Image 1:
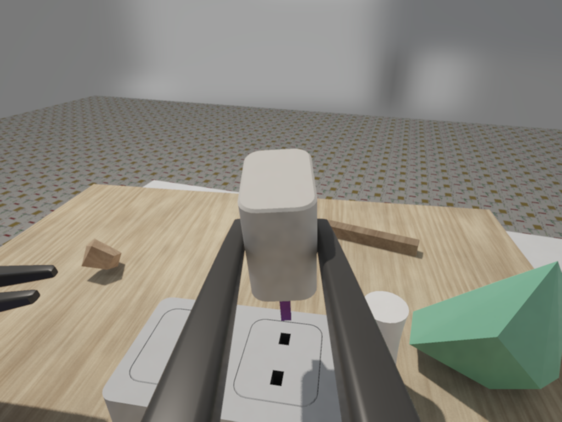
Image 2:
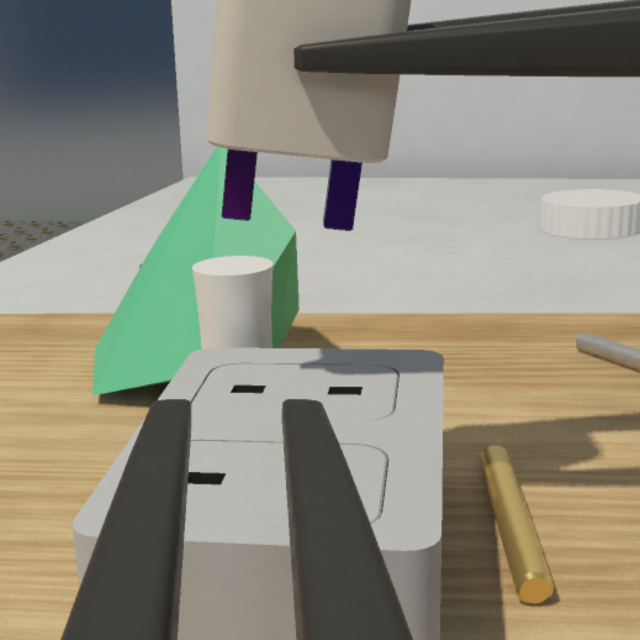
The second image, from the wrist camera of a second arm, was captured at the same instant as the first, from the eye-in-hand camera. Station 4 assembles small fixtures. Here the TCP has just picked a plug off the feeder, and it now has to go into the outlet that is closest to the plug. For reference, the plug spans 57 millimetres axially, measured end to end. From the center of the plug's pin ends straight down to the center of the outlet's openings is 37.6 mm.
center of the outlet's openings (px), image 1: (281,357)
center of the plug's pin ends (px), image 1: (285,292)
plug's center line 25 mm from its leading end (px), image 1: (282,248)
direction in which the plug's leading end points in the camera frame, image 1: [0.06, 0.80, 0.59]
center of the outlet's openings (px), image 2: (296,389)
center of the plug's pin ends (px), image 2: (286,223)
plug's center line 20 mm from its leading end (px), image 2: (297,129)
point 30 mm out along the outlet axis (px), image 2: (291,259)
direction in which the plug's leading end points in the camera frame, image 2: [-0.10, 0.92, 0.39]
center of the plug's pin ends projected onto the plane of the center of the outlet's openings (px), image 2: (292,387)
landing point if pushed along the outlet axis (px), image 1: (285,355)
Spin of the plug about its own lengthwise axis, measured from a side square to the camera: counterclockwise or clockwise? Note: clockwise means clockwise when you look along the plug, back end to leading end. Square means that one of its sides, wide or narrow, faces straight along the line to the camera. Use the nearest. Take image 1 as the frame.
clockwise
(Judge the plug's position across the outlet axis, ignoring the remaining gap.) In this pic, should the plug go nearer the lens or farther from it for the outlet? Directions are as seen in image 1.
Nearer
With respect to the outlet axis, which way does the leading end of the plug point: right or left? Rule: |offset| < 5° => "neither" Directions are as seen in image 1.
neither
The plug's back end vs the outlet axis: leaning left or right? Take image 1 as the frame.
left
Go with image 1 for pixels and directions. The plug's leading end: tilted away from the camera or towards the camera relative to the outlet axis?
away
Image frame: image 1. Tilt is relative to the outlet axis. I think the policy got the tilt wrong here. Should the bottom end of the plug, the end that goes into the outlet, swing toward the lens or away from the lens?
toward
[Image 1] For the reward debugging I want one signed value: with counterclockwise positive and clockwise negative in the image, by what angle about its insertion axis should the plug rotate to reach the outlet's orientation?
-9.3°
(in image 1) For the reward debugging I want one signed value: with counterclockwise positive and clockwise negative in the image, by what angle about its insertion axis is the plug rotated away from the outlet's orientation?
9.3°
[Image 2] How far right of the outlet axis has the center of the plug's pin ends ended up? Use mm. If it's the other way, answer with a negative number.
-0.8
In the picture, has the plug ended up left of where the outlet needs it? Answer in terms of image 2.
Yes
